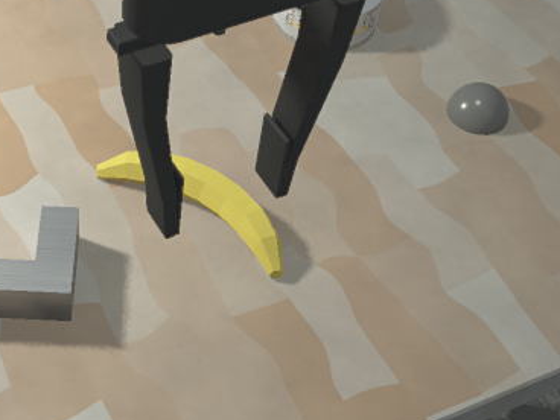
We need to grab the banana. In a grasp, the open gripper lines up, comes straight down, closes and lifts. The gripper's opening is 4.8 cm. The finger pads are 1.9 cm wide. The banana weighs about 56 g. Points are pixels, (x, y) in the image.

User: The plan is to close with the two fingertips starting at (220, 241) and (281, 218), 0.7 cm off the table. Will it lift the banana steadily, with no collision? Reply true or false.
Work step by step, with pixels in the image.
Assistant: Way in: clear.
The fingers overlap it by 1.6 cm from their tips.
Width at the pads: 2.7 cm
Once gripped, the pads press on it about 5° from head-on.
Weight: about 56 g
Center of mass: (203, 195), 4.2 cm horizontally from the middle of where it's gripped
The pads can hold that.
Answer: true
